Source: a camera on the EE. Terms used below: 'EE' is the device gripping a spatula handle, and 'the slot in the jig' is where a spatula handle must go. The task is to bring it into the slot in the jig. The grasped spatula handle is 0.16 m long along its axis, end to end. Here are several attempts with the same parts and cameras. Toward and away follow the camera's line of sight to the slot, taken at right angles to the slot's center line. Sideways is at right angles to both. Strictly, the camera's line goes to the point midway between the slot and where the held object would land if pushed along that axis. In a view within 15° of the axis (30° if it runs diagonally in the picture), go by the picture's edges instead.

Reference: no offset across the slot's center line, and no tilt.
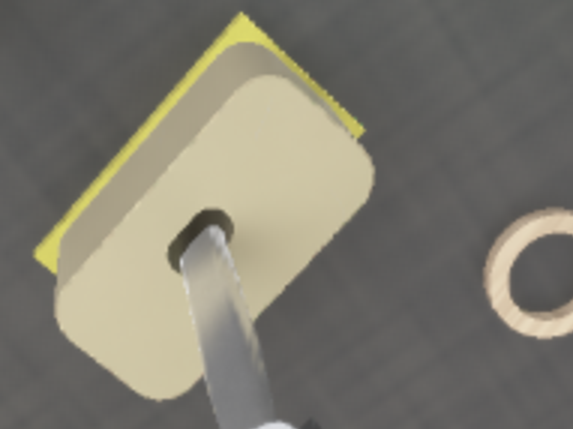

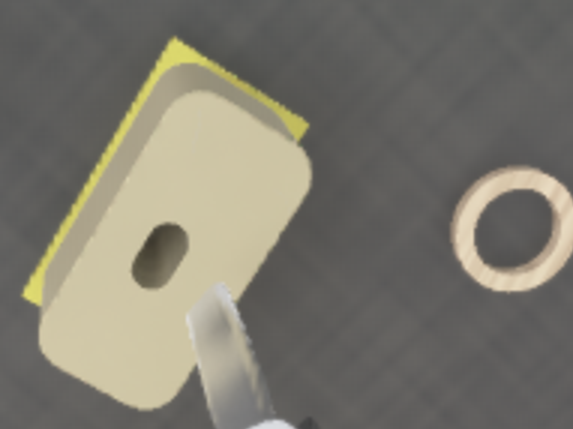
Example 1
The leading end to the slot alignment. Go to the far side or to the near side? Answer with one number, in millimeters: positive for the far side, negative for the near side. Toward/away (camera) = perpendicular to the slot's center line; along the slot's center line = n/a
-5.5
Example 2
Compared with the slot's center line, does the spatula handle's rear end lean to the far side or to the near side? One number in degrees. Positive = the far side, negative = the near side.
-4
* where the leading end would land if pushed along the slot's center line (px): [199, 276]
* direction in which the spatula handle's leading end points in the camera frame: [-0.07, -0.34, 0.94]

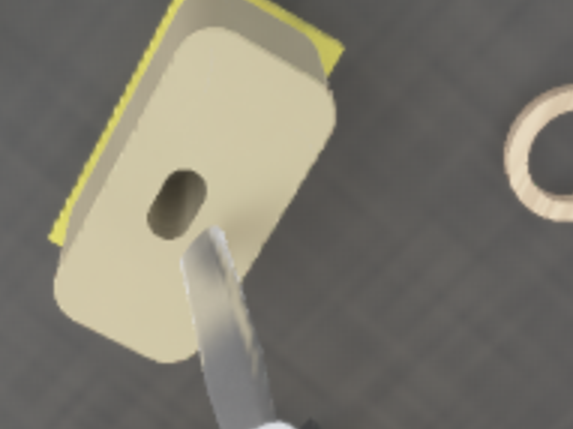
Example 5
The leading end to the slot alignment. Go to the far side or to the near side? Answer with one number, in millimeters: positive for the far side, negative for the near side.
-5.2
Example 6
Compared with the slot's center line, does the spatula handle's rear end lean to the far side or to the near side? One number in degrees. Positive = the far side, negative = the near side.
-4
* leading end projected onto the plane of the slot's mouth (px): [200, 232]
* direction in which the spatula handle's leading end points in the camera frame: [-0.08, -0.44, 0.89]

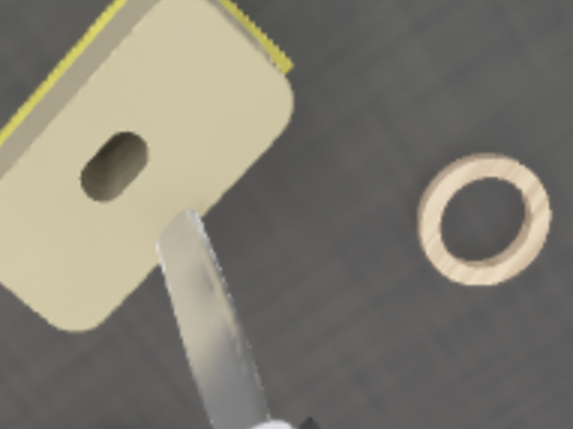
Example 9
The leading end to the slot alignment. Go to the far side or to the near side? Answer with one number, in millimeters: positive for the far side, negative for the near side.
-11.7
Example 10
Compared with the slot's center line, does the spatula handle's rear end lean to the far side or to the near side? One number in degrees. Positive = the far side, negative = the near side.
2
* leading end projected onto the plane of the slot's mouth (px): [175, 223]
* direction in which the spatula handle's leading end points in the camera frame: [-0.12, -0.47, 0.87]

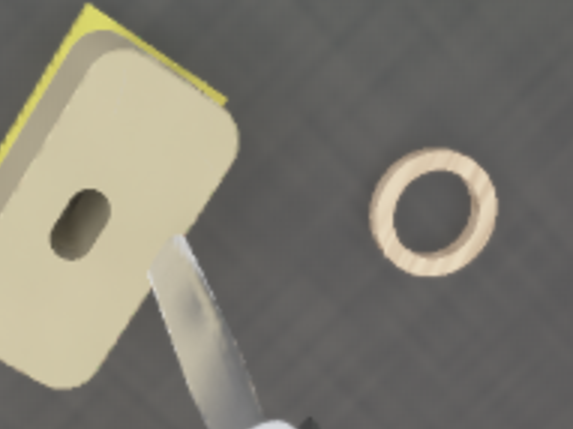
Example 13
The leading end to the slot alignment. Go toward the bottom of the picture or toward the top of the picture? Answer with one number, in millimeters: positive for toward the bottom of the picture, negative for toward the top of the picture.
-4.0
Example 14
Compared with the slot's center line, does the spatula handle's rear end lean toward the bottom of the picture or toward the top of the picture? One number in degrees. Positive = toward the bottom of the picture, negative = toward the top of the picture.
2
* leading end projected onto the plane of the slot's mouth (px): [159, 243]
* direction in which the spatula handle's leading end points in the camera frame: [-0.14, -0.42, 0.90]

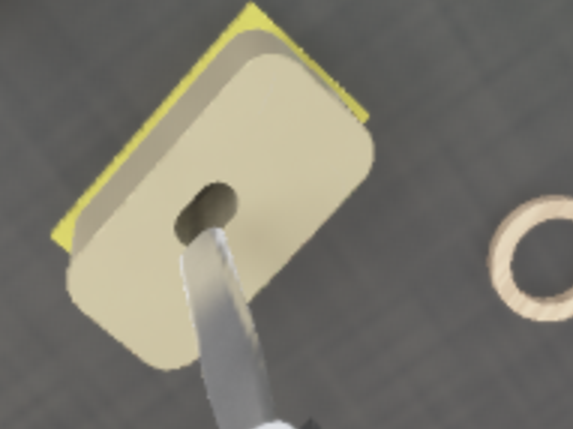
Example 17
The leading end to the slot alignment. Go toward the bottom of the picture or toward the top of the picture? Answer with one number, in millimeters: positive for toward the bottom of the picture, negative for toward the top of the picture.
-1.9
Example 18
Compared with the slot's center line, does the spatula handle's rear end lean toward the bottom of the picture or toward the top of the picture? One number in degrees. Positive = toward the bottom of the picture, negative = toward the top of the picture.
2
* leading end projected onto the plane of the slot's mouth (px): [197, 225]
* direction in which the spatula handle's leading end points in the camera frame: [-0.08, -0.44, 0.89]

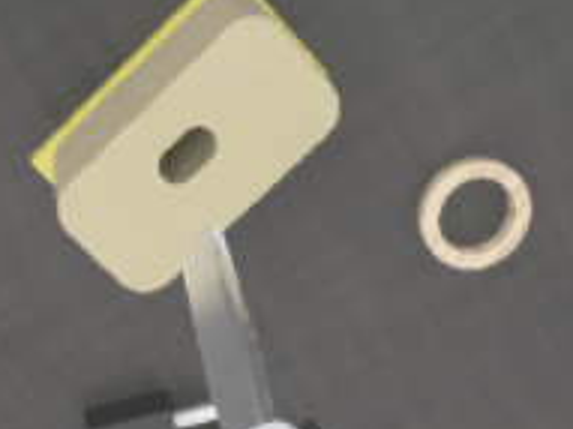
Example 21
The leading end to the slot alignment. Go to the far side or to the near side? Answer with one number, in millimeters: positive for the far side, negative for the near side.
-1.4
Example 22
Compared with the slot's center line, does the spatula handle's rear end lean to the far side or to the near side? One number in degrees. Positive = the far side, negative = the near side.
-3
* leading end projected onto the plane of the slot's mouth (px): [172, 169]
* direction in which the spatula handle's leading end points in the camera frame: [-0.08, -0.44, 0.89]
